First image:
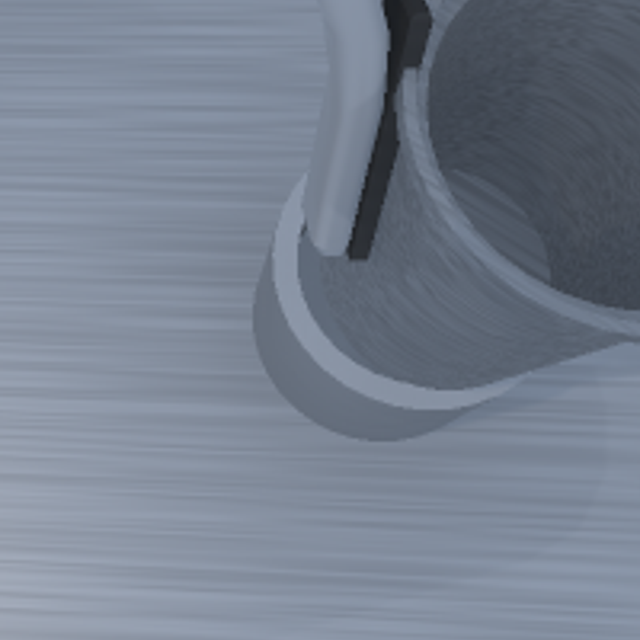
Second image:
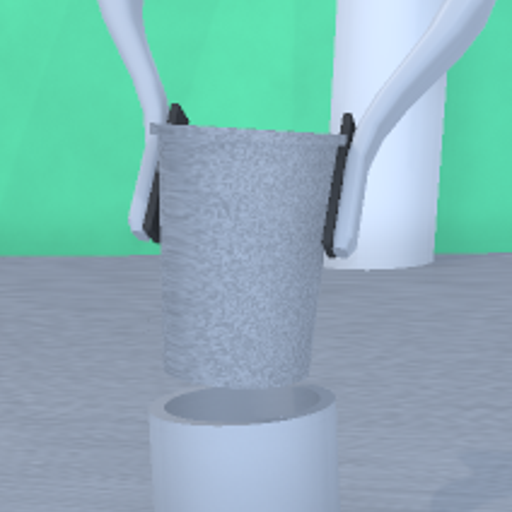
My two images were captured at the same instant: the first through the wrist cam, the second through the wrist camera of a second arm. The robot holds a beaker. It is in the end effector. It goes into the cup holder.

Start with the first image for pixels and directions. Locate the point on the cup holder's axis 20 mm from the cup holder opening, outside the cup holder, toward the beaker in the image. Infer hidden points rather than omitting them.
(462, 213)
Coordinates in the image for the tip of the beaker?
(437, 273)
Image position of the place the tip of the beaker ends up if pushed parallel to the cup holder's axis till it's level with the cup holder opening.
(424, 287)
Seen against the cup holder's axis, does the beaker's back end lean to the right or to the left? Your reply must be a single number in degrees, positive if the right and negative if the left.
5.7
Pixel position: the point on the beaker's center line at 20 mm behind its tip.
(504, 217)
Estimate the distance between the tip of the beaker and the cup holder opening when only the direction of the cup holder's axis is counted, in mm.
6.8 mm
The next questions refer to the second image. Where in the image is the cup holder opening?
(242, 401)
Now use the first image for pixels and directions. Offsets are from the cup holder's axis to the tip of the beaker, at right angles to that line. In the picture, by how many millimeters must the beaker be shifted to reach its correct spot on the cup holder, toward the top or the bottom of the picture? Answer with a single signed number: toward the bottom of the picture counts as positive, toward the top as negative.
-3.0 mm
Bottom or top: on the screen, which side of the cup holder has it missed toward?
bottom
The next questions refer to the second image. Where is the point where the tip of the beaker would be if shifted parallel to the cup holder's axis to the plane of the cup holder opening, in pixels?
(238, 405)
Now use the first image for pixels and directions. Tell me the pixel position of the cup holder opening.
(421, 263)
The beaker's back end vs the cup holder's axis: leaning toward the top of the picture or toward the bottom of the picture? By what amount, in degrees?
up, 0.9 degrees
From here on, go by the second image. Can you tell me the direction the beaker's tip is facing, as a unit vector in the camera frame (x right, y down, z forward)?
[-0.06, 0.99, 0.11]
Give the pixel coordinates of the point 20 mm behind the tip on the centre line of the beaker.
(242, 266)
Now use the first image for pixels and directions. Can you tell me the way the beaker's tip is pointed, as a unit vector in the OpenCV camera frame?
[-0.02, 0.29, 0.96]
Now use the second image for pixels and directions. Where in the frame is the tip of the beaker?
(236, 370)
